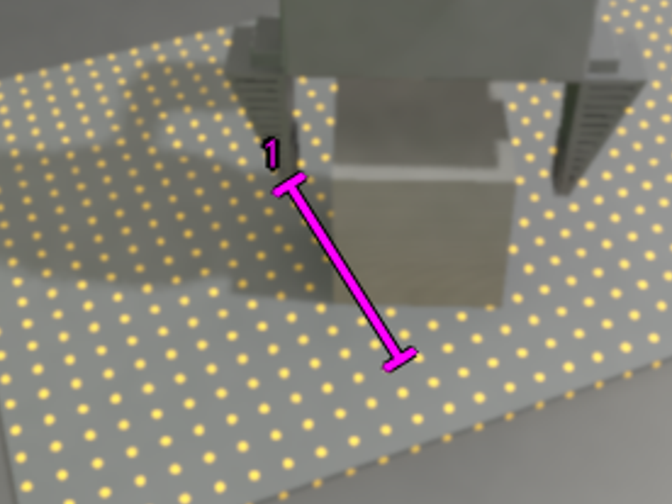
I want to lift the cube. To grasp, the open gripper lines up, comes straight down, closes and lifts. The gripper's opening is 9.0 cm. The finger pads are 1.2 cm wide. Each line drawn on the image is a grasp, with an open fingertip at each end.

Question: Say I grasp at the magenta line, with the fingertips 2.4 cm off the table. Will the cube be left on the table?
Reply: Yes.
